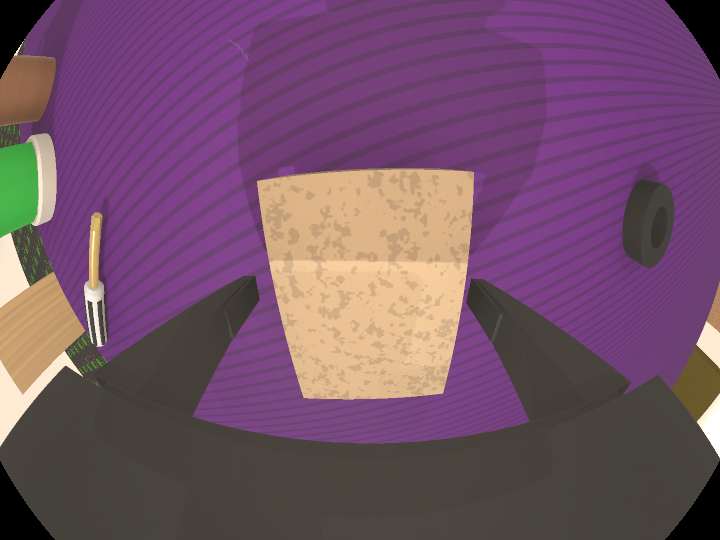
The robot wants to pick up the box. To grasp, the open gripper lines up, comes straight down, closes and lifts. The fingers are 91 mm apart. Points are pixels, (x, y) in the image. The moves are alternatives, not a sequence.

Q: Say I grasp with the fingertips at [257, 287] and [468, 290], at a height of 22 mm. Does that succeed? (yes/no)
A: yes

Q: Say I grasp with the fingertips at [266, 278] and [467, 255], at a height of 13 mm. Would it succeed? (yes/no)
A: yes

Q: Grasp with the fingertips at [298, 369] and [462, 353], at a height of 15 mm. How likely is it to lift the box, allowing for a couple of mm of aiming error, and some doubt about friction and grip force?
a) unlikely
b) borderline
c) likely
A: b

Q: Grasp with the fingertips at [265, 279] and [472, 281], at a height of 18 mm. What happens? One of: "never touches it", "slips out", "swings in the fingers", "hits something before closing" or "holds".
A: holds

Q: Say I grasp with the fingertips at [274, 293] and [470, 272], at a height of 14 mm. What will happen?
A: It's held firmly, and lifts cleanly.

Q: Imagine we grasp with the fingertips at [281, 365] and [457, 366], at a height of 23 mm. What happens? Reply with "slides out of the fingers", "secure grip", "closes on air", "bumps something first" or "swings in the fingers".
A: secure grip
